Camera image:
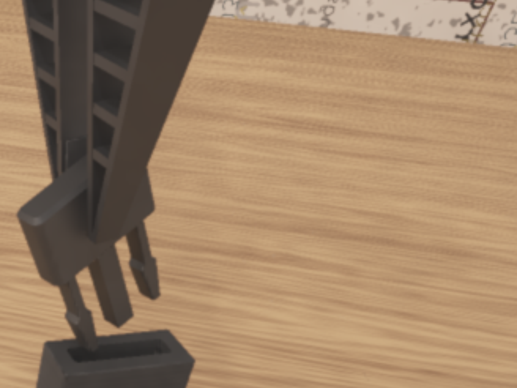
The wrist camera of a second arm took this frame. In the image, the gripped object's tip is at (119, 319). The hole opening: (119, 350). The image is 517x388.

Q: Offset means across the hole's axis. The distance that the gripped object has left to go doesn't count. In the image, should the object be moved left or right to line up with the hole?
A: Right
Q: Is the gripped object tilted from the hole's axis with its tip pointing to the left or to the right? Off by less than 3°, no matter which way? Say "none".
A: right
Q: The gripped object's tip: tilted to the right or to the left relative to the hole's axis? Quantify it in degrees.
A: 21° right
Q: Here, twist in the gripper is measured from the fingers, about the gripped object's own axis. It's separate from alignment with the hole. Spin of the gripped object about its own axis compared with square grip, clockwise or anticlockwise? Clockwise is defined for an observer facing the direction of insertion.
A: anticlockwise
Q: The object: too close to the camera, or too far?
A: Too far
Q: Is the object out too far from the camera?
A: Yes
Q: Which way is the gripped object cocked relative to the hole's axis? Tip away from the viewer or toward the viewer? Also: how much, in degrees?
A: 19° away
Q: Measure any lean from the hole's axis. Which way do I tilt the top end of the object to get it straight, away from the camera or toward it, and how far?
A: Away from the camera, 19 degrees
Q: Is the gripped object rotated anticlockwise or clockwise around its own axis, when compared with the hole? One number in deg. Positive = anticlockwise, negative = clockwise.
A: +17
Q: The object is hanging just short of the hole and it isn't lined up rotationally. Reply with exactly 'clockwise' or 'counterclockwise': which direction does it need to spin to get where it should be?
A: clockwise
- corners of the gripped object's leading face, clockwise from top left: (77, 343), (146, 286), (161, 295), (91, 352)
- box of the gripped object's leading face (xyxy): [77, 286, 161, 352]
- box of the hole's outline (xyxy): [65, 338, 173, 363]
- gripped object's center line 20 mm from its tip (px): (101, 258)
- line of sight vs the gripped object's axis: 46°
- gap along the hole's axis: 5 mm
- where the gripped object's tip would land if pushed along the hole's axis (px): (114, 338)
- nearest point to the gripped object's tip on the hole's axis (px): (124, 331)
